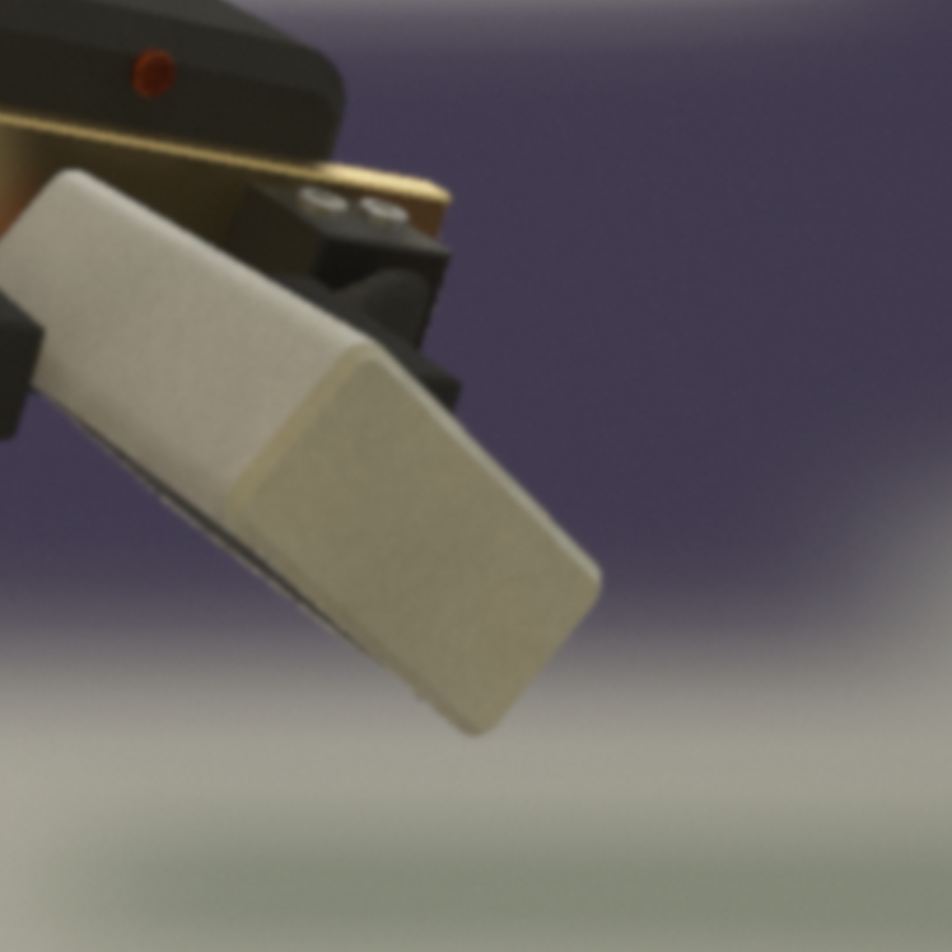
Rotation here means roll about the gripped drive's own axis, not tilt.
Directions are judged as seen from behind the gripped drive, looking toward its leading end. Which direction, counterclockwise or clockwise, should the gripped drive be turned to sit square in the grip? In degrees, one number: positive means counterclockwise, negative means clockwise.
-30
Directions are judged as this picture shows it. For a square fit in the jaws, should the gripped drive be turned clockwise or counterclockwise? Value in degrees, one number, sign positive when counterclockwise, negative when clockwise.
30
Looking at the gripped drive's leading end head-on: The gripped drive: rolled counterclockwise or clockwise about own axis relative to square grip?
clockwise
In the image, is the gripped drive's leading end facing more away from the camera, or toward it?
toward
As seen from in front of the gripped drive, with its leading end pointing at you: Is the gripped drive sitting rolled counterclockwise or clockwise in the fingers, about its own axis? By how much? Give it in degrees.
30° clockwise
